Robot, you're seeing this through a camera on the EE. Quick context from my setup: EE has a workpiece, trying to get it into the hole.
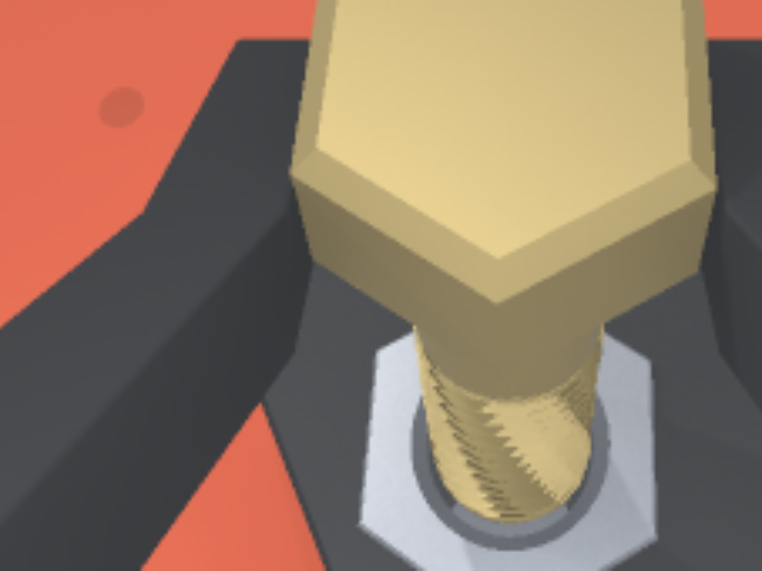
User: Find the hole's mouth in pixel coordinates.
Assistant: (510, 439)
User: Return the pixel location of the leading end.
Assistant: (510, 438)
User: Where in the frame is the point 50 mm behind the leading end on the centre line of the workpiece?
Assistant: (508, 269)
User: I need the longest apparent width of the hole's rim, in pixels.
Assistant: 178 px
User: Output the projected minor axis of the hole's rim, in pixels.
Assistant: 166 px
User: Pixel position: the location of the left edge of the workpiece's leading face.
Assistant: (437, 438)
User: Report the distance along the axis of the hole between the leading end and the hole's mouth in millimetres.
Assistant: 0 mm
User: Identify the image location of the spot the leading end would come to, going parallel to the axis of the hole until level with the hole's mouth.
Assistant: (510, 439)
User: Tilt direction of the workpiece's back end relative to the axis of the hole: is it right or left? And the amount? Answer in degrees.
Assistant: 0°
